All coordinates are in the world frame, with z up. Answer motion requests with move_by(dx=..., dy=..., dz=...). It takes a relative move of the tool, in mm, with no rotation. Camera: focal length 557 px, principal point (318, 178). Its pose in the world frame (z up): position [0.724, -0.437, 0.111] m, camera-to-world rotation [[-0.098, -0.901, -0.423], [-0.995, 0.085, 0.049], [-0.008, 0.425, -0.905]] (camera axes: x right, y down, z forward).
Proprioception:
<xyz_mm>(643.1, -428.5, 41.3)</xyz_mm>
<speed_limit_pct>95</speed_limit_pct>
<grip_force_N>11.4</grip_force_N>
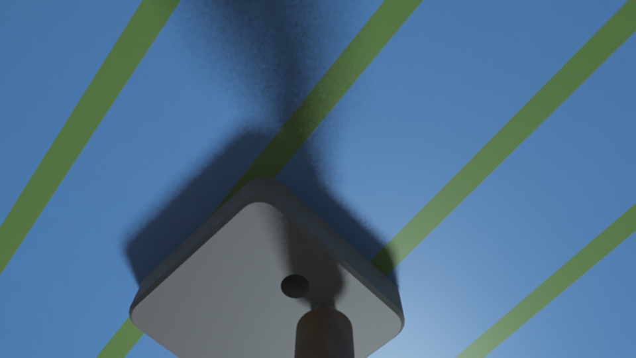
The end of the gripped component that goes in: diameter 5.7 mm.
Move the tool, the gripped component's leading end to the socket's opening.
move_by(dx=7.7, dy=5.7, dz=-0.2)
